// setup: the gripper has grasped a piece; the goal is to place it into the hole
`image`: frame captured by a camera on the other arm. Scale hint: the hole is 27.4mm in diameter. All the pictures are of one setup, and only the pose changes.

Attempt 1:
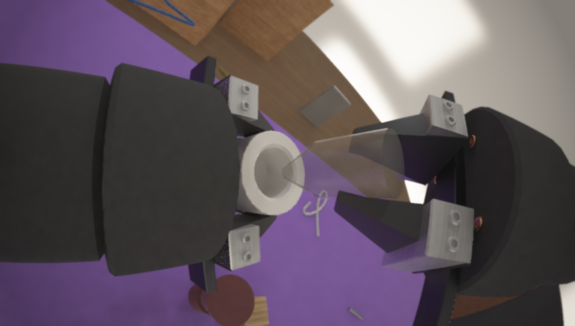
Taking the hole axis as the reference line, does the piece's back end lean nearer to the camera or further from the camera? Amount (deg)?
0°

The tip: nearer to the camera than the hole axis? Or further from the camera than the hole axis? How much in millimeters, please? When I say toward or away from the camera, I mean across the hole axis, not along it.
0.0 mm
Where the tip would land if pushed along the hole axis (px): [277, 173]
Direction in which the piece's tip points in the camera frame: [-0.70, 0.09, 0.71]

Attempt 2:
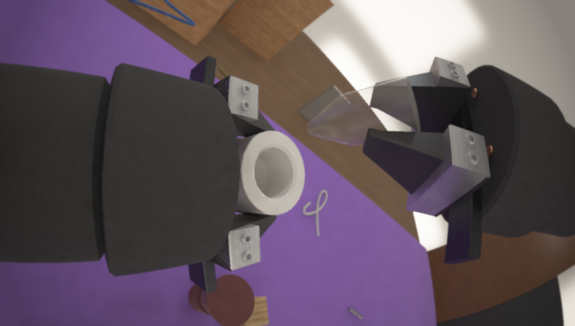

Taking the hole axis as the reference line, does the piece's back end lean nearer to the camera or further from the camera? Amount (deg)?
Further, 5°

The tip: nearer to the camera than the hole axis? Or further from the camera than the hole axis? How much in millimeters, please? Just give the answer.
Further, 16.4 mm
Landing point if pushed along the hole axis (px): [291, 133]
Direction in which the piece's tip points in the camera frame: [-0.75, 0.12, 0.65]

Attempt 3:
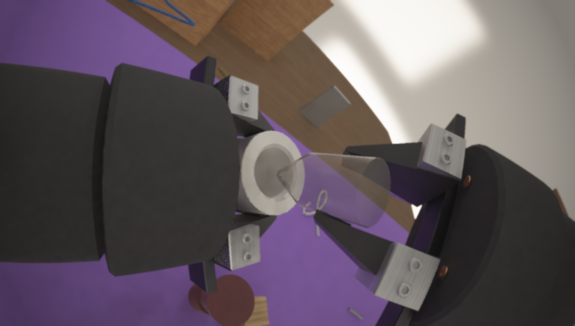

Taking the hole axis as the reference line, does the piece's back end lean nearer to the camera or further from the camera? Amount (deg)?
Nearer, 7°

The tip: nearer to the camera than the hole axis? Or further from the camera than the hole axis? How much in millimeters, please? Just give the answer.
Further, 1.7 mm
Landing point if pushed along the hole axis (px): [279, 174]
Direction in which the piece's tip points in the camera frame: [-0.62, -0.08, 0.78]

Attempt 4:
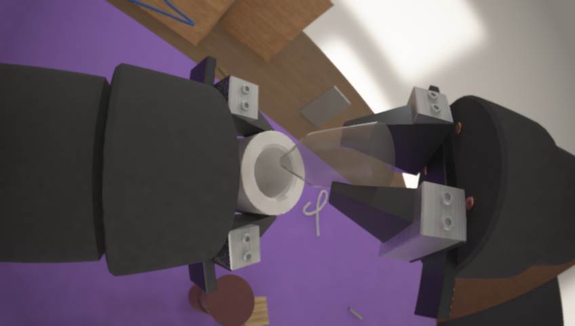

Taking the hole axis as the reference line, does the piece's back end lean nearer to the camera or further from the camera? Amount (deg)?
Nearer, 2°

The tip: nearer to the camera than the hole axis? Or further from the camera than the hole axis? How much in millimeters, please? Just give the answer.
Further, 3.3 mm
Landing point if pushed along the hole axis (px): [280, 162]
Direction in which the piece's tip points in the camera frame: [-0.67, 0.04, 0.74]

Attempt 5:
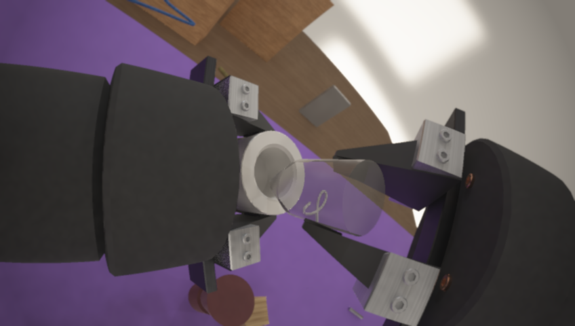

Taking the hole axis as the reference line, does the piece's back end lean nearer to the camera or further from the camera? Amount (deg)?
Nearer, 9°

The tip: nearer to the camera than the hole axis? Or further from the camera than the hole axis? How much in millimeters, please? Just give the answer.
Nearer, 3.7 mm
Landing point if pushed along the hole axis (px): [272, 183]
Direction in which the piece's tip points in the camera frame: [-0.59, -0.02, 0.81]

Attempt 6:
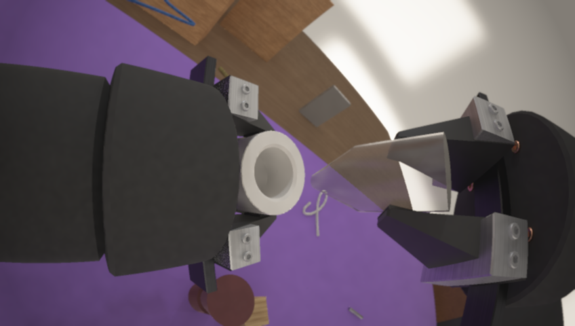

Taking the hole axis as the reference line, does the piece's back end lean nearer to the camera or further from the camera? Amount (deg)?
0°

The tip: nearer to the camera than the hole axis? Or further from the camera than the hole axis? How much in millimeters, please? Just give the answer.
Nearer, 1.7 mm
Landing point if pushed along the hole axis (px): [275, 183]
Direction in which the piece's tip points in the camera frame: [-0.70, 0.09, 0.71]

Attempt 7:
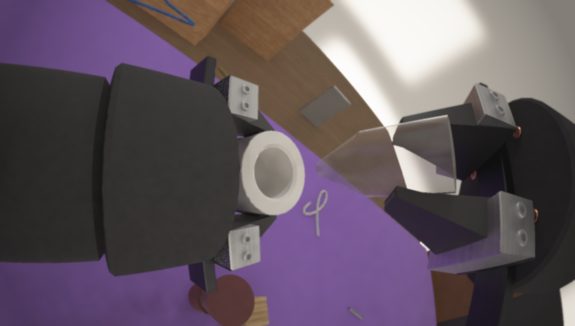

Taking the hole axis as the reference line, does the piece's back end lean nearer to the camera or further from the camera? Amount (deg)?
0°

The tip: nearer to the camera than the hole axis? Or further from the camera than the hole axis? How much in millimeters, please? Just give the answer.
0.0 mm
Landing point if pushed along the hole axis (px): [277, 172]
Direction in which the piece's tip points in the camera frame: [-0.70, 0.09, 0.71]

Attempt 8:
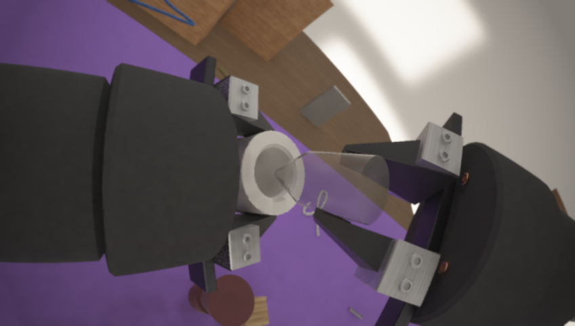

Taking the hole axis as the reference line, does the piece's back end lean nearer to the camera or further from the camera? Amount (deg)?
Nearer, 5°

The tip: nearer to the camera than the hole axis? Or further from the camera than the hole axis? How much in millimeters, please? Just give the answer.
Further, 0.9 mm
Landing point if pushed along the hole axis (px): [278, 173]
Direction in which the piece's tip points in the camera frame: [-0.64, -0.08, 0.76]
